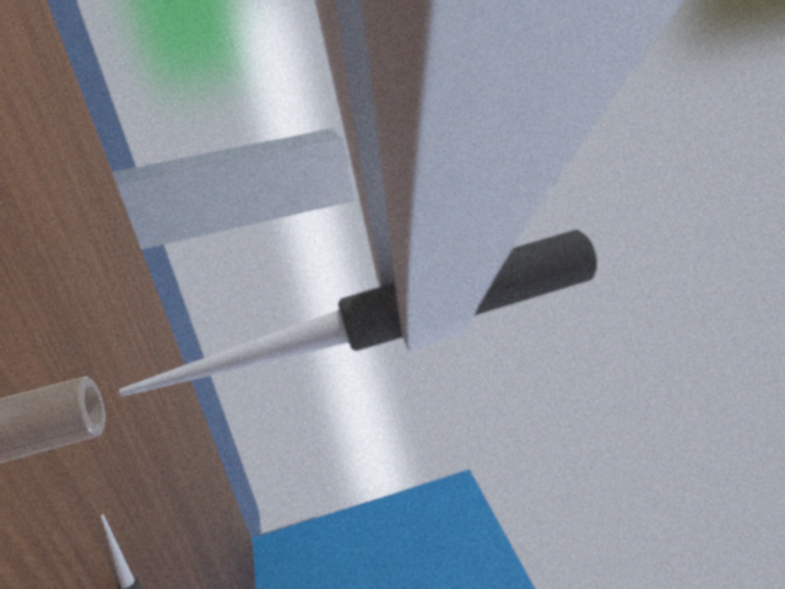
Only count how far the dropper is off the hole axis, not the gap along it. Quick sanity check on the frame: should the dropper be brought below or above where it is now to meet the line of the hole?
Below
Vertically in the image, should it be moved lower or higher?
Lower
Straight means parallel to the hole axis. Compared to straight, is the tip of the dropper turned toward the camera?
No
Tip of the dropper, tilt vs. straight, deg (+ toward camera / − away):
-3°
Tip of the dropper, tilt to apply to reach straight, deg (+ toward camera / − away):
3°
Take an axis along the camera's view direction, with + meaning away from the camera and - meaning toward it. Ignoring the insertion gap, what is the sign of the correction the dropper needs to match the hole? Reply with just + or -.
+
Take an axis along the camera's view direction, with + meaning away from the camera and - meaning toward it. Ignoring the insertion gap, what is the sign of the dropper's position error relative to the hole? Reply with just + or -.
-
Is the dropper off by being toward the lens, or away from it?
Toward the lens, 2.4 mm.
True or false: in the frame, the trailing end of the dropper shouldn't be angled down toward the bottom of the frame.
False
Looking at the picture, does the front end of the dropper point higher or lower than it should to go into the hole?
lower
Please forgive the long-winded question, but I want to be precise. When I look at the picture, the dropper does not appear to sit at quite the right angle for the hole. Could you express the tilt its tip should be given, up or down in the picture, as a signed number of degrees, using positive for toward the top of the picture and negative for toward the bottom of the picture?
+2°
